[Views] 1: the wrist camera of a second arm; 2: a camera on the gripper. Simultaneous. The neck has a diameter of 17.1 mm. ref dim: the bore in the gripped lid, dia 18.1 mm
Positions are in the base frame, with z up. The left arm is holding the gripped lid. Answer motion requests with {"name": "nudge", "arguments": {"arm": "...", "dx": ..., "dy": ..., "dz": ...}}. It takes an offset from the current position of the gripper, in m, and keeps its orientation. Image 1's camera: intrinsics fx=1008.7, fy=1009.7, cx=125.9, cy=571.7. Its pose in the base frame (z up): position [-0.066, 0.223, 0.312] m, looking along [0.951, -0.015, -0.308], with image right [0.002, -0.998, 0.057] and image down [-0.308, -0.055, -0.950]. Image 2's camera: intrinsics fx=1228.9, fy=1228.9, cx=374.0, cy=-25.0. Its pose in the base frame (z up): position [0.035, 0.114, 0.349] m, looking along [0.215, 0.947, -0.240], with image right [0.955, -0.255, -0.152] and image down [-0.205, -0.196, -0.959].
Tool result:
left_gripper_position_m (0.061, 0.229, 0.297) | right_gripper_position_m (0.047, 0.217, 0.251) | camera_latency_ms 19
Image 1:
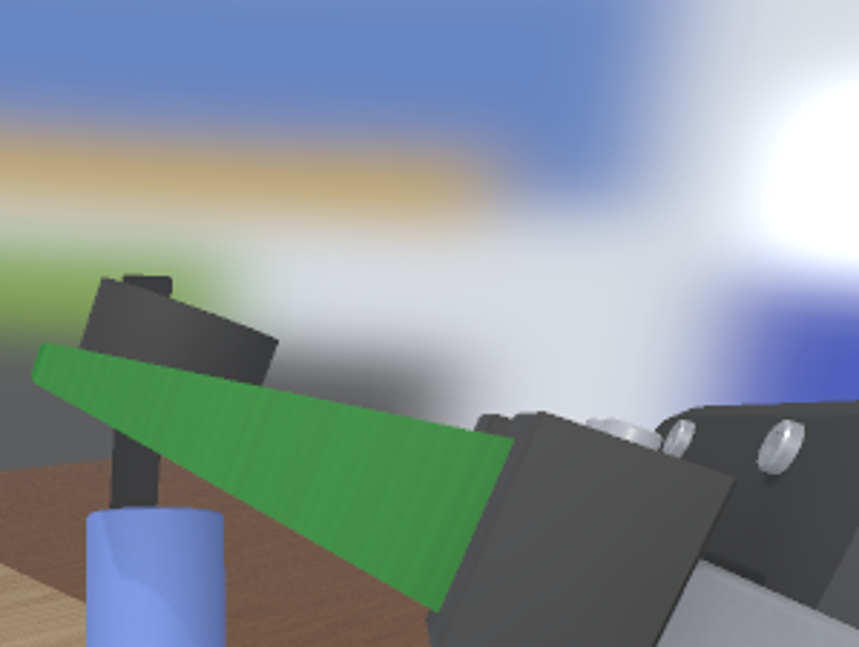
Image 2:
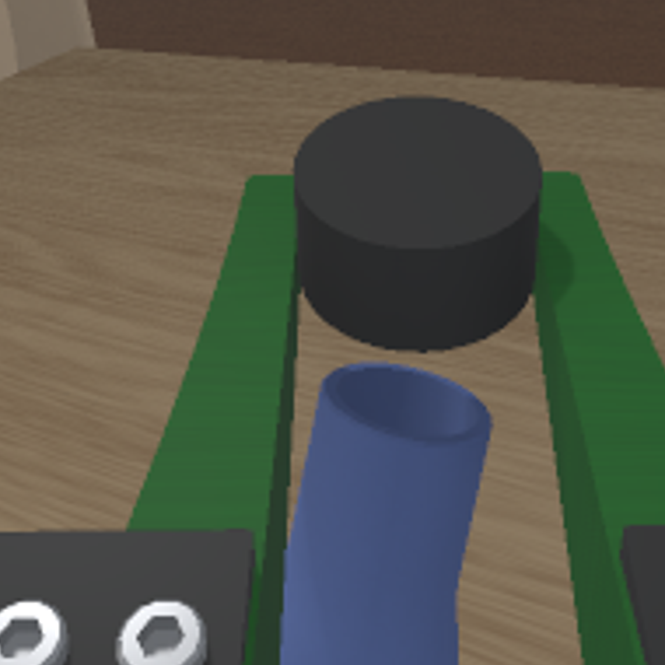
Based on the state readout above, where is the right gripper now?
(0.047, 0.217, 0.251)
